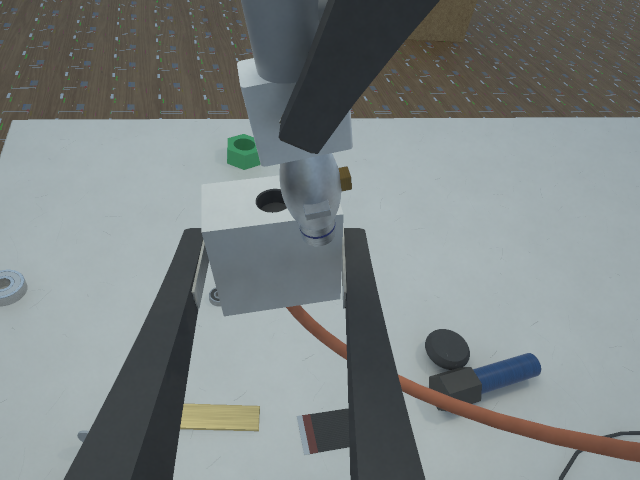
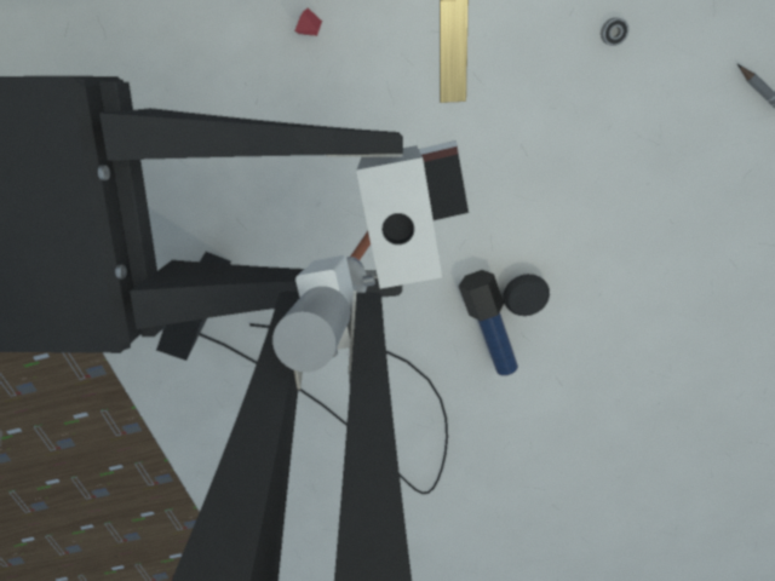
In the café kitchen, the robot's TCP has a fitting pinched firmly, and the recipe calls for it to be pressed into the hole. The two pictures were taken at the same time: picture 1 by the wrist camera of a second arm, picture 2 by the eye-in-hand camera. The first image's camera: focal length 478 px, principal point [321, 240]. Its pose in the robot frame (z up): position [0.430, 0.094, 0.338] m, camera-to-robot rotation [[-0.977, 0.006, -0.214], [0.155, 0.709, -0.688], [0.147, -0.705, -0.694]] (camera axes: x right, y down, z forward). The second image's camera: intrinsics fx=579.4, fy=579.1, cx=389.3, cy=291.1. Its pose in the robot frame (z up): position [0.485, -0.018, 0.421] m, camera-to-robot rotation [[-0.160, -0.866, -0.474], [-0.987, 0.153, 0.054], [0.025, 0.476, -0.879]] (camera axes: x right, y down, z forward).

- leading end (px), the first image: [318, 233]
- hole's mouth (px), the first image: [273, 200]
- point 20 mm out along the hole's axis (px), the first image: [267, 143]
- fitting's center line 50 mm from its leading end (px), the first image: [290, 60]
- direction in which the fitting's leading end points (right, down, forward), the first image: [0.10, 0.64, 0.76]
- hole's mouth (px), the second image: [398, 229]
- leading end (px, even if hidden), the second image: [350, 270]
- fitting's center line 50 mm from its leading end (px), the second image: [323, 313]
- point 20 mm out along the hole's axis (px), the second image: [399, 245]
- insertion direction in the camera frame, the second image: [0.00, -0.34, 0.94]
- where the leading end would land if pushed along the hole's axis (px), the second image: [350, 268]
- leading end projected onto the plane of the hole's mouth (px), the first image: [318, 238]
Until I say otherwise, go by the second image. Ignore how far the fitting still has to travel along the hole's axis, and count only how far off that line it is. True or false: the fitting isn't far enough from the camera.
False
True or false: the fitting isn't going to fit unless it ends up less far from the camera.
True
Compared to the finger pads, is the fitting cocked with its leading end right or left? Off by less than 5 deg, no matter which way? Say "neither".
neither
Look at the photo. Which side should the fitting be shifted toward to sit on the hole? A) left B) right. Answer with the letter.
B
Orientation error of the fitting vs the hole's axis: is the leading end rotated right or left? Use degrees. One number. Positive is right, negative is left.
+4
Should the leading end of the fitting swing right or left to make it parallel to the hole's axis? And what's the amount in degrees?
left, 4 deg
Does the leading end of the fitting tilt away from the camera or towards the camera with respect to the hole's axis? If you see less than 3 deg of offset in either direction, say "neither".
away
